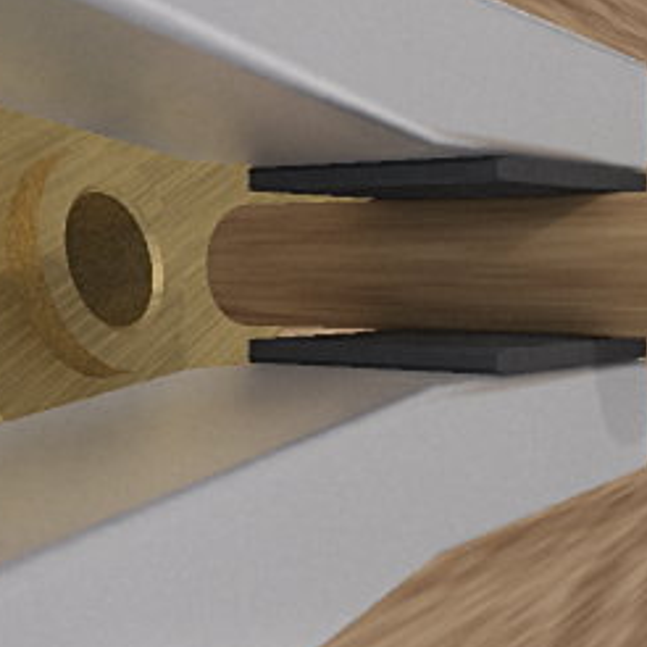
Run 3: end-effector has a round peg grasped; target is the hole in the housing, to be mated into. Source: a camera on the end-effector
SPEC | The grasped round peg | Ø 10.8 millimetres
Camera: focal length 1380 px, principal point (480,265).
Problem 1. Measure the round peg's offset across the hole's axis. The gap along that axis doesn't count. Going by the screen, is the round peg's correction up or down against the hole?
The correction is up on the screen.
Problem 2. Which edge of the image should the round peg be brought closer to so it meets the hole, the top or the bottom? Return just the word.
top
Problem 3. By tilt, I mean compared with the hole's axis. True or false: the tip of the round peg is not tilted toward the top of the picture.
False
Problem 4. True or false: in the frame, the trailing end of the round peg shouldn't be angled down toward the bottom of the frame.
True
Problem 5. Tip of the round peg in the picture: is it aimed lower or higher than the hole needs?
higher
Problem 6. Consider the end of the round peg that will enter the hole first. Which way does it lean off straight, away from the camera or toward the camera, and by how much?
Away from the camera, 13°
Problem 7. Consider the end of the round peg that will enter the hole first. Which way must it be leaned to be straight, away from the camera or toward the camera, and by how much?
Toward the camera, 13°
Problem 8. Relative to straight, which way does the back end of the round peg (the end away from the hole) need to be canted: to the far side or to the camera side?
Far side
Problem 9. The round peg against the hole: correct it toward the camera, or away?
toward the camera
